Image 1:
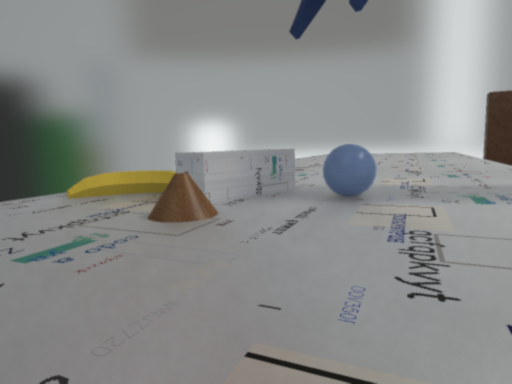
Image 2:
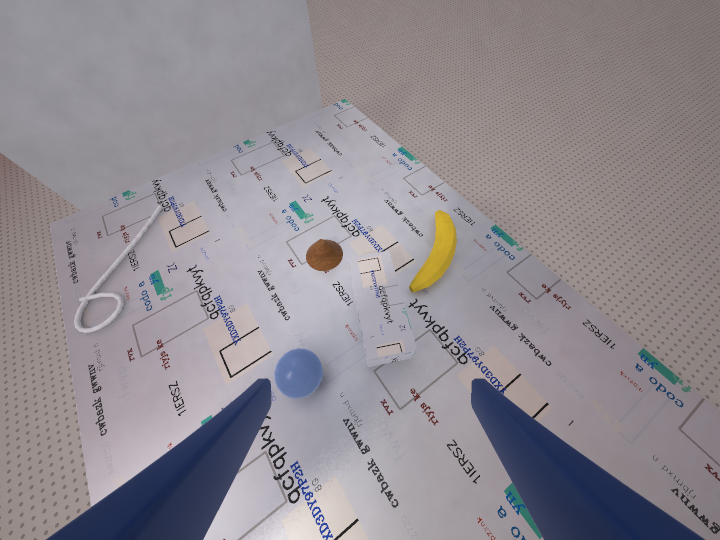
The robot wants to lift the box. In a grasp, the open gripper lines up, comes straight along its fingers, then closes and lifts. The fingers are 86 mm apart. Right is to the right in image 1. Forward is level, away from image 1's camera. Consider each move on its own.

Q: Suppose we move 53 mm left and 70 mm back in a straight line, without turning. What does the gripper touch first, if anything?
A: Nothing

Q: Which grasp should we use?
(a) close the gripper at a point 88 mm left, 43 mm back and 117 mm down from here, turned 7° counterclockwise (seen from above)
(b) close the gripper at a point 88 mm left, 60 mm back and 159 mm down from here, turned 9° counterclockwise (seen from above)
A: (b)

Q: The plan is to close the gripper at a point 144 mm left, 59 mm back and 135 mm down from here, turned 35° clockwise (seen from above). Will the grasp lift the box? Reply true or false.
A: false

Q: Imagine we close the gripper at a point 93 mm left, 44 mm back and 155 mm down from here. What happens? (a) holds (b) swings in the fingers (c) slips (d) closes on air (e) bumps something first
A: a

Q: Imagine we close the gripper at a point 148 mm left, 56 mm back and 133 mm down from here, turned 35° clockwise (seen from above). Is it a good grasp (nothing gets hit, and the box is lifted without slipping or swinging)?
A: No.

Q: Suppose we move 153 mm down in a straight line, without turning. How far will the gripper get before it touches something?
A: All the way

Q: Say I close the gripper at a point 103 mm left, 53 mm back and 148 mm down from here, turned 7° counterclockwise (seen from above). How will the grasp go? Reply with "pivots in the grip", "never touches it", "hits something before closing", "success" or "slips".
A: success

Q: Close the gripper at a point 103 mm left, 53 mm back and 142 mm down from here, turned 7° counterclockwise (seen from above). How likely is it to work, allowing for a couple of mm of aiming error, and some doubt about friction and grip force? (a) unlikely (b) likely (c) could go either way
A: b

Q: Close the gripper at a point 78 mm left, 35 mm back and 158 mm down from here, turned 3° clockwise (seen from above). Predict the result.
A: It's held firmly, and lifts cleanly.

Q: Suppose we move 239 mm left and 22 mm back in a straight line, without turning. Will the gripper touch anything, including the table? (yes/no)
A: no

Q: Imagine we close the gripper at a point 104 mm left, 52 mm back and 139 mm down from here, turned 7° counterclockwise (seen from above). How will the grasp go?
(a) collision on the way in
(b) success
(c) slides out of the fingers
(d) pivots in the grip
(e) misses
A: b
